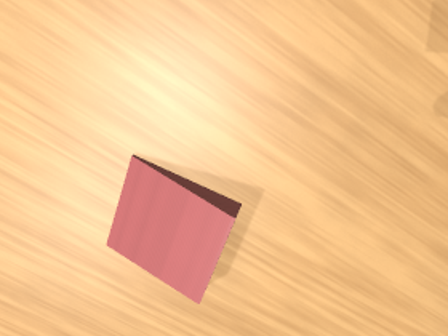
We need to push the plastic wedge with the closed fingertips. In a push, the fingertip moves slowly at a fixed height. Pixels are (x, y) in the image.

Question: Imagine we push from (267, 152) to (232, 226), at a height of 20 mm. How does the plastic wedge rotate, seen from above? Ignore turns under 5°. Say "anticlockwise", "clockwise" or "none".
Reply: clockwise

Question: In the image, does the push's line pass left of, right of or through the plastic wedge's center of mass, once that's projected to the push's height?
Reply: Right of it

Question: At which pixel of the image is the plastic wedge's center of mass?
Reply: (183, 235)

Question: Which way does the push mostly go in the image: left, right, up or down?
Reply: down
